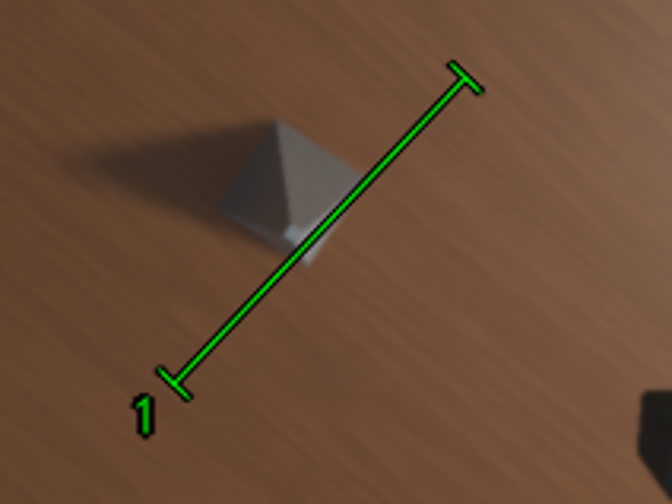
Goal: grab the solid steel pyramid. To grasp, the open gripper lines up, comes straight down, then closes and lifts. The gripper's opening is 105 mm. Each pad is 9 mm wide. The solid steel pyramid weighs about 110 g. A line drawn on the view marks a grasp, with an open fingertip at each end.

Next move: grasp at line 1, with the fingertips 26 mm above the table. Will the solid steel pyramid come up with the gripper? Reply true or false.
true
